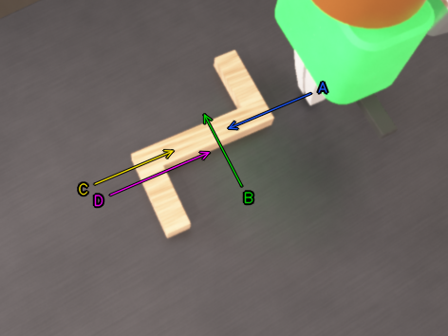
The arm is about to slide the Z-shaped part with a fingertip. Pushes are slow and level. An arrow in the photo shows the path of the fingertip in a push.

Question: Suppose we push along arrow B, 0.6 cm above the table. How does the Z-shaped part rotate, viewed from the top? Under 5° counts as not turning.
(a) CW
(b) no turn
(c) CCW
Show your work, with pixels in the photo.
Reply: The push goes from [241, 186] to [204, 114].
In the photo, it goes mostly up.
The center of mass is at [203, 138].
The push's line passes right of the center of mass.
Pushing up, right of the center of mass, turns it counterclockwise.
Answer: c
